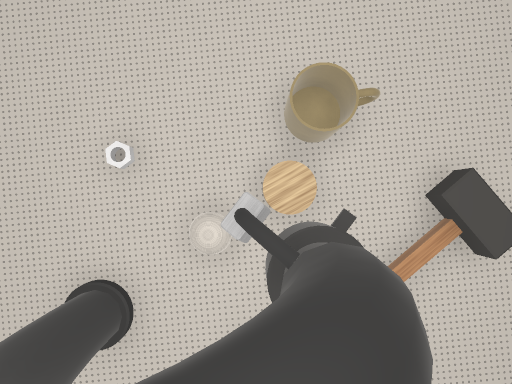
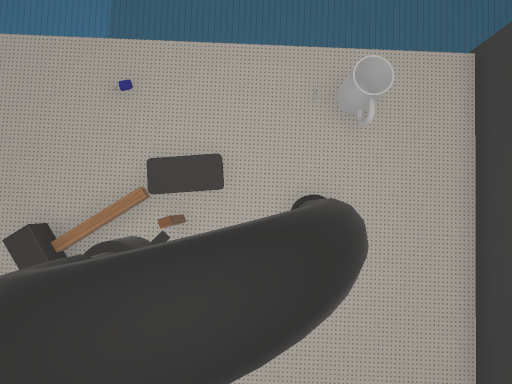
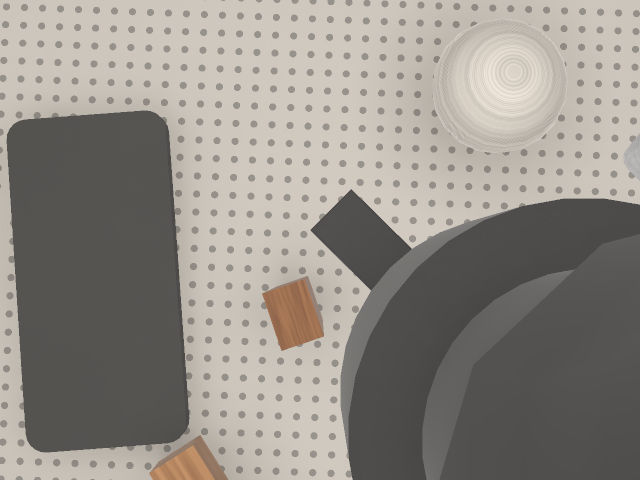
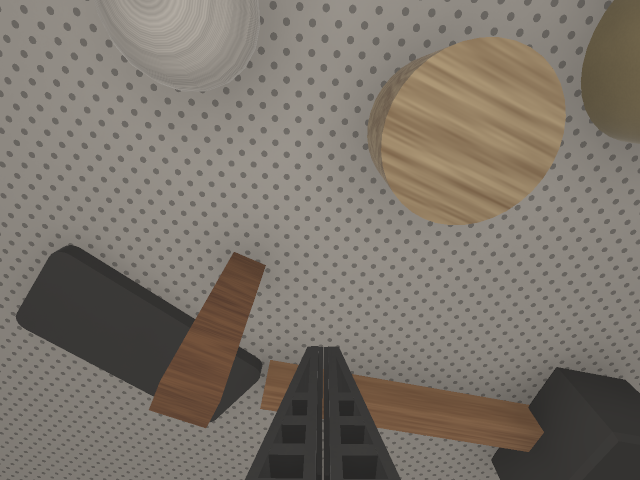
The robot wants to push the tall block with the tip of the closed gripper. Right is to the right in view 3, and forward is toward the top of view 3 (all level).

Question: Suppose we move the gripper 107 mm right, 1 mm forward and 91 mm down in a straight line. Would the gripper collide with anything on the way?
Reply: Yes.
